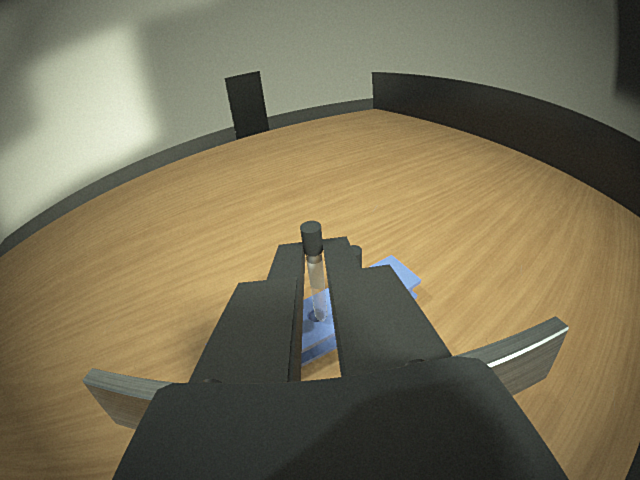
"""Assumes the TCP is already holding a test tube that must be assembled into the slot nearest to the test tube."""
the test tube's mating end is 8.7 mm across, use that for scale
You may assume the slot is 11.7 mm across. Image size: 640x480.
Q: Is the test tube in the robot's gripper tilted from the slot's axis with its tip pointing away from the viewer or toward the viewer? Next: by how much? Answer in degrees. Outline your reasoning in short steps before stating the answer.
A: If it were straight, the test tube would be seen about 34° from end-on
It's seen about 34° from end-on
Its upper end leans 34 - 34 = 0°
=> 0 degrees

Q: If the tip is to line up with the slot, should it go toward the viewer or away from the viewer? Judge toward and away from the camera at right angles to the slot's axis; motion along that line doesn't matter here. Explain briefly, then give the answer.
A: Tip at (322, 320), slot at (316, 314)
Gap along the axis ≈ 1.0 mm
Pushed straight in, it lands at (322, 321)
Its miss has a component of 7.8 px toward the viewer
Scale that way ≈ 1.14 px/mm
Offset = 7.8 / 1.14 = 6.8 mm
=> away

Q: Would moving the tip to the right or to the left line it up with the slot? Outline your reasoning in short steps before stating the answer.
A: Tip at (322, 320), slot at (316, 314)
Gap along the axis ≈ 1.0 mm
Pushed straight in, it lands at (322, 321)
Its miss has a component of 4.5 px to the right
Scale that way ≈ 1.4 px/mm
Offset = 4.5 / 1.4 = 3.2 mm
=> left

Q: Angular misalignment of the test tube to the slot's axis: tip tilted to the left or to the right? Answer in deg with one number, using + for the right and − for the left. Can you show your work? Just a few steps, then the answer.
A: Tip at (322, 320)
50 mm back along its center line: (315, 271)
If it were straight, that would be at (313, 271)
The difference has a component of 2.5 px to the right
At about 1.78 px/mm, that's 2.5 / 1.78 = 1.4 mm
Its upper end leans asin(1.4 / 50) = 2° that way, so its tip points to the left
=> -2
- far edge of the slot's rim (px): (315, 308)
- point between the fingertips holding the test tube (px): (313, 247)
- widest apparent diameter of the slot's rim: 16 px
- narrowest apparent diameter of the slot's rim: 13 px
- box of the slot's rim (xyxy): [308, 308, 324, 321]
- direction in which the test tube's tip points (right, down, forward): [0.07, 0.80, 0.60]
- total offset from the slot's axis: 7.6 mm
